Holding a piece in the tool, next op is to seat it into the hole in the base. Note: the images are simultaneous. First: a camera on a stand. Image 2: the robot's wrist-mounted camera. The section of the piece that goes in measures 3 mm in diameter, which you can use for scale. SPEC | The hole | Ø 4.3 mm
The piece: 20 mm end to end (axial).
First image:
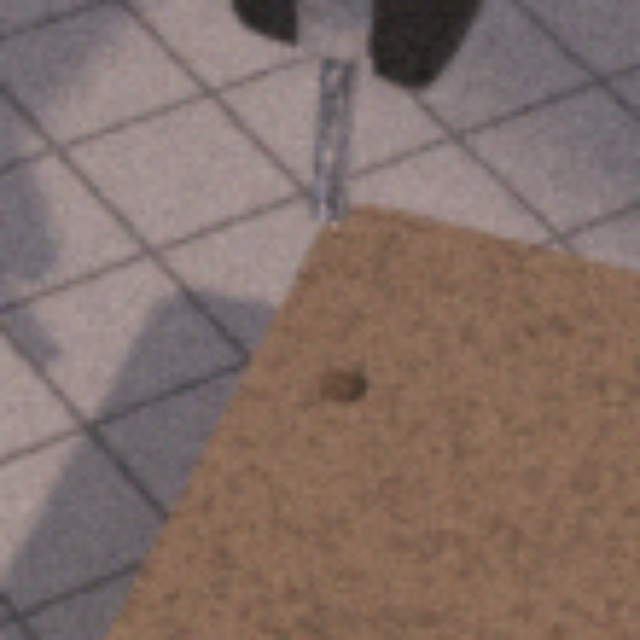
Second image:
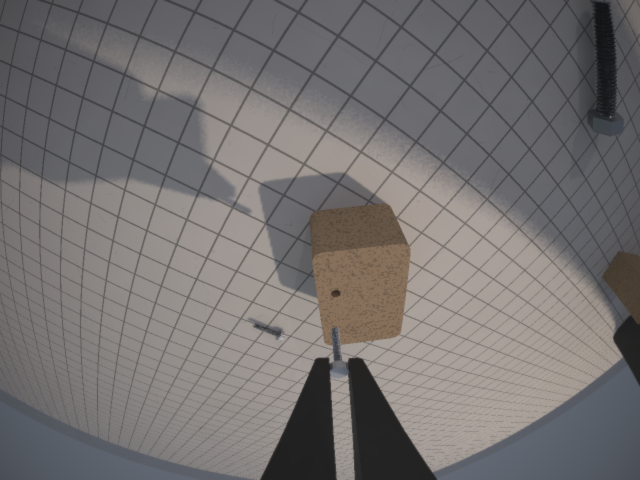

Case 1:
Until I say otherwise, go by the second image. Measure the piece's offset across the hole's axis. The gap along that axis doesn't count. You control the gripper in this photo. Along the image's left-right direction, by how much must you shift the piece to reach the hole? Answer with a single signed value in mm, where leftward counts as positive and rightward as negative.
-2.0 mm
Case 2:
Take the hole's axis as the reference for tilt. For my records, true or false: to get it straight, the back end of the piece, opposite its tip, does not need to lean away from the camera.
False
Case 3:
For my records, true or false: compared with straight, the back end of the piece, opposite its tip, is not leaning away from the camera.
True
